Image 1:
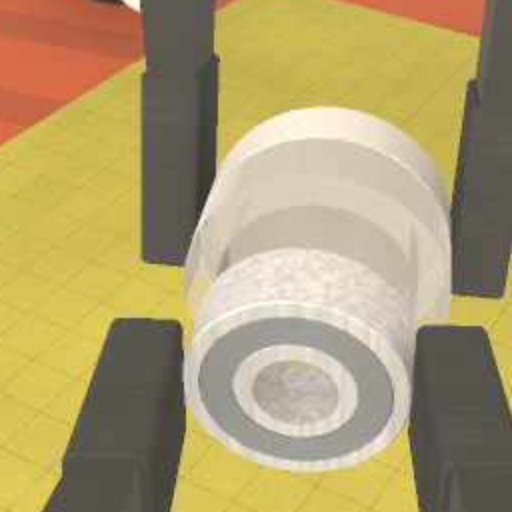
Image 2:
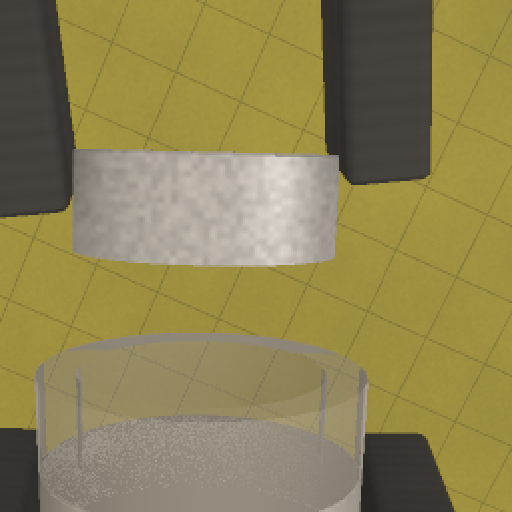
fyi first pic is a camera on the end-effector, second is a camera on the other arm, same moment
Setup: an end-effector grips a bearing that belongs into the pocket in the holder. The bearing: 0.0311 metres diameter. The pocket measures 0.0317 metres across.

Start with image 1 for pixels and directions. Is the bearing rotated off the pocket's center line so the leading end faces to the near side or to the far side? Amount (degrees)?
near side, 4°
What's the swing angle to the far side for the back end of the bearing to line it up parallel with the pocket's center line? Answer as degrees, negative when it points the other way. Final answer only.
-4
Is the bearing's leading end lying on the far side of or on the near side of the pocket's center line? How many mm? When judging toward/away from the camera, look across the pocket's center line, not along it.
near side, 3 mm
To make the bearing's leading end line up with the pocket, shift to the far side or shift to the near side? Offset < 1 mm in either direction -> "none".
far side
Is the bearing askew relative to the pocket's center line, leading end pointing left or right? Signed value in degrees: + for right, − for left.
0
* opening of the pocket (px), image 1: (316, 294)
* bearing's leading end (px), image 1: (306, 337)
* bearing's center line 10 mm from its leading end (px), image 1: (297, 385)
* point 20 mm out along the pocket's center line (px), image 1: (302, 373)
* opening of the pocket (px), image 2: (201, 370)
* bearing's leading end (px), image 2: (203, 252)
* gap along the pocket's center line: 16 mm
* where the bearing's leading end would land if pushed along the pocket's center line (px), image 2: (201, 377)
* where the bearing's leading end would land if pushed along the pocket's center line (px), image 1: (317, 277)
